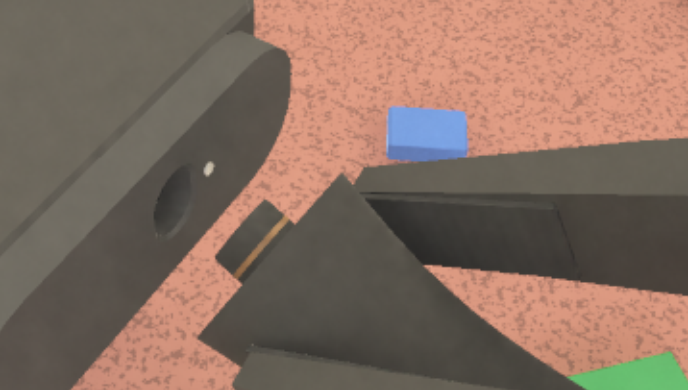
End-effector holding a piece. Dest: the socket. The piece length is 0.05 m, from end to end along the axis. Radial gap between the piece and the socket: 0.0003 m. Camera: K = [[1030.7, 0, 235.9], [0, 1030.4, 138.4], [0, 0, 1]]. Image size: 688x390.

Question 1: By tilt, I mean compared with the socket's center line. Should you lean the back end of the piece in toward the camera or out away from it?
toward
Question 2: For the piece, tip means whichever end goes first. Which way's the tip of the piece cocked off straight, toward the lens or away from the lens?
Toward
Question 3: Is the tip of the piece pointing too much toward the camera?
Yes
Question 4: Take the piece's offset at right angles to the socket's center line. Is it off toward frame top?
Yes
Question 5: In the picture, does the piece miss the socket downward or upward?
It misses upward in the picture.
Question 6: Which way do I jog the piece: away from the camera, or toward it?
away
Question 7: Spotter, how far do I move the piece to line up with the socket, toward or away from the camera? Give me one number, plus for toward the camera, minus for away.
-3.3 mm
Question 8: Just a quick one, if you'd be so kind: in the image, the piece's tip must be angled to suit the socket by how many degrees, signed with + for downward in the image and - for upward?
+13.2°
